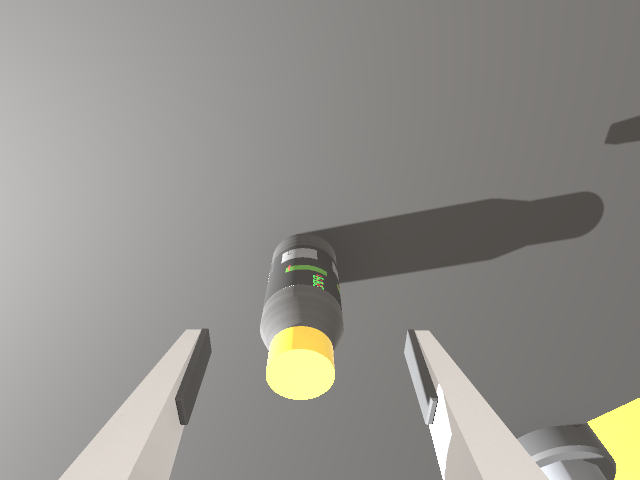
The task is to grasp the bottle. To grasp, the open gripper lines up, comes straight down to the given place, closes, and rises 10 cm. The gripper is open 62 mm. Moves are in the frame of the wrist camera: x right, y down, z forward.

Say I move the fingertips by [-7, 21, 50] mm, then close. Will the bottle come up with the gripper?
Yes.

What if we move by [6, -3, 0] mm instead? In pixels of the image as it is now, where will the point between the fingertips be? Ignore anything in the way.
[326, 331]

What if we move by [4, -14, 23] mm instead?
[321, 286]
